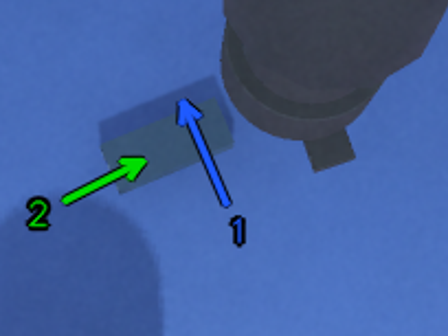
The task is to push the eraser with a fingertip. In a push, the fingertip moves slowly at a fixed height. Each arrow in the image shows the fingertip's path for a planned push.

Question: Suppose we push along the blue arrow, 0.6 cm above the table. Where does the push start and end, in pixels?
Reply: From (226, 203) to (183, 103)

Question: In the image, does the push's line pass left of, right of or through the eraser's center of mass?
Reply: Right of it

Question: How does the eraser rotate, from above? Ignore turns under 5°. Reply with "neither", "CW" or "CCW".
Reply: CCW
